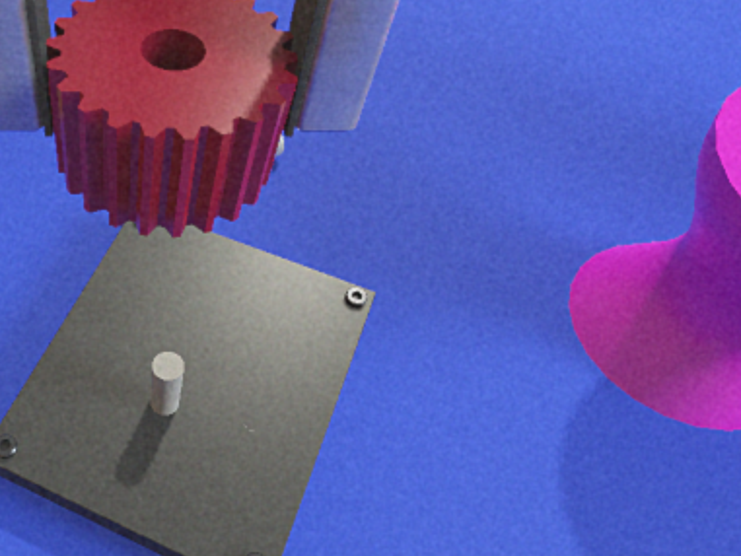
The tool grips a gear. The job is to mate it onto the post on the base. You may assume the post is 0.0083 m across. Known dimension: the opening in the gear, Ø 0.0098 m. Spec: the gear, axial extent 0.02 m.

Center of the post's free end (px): (168, 365)
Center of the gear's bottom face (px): (163, 154)
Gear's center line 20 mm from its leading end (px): (172, 52)
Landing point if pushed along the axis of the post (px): (154, 337)

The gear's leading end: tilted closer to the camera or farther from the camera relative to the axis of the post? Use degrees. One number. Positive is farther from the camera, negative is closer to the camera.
-1.2

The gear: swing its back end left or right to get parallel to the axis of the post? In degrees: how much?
Left, 1.7°

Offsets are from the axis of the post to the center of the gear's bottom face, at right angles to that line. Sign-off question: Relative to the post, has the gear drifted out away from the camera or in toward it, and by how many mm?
Out away from the camera, 8.1 mm
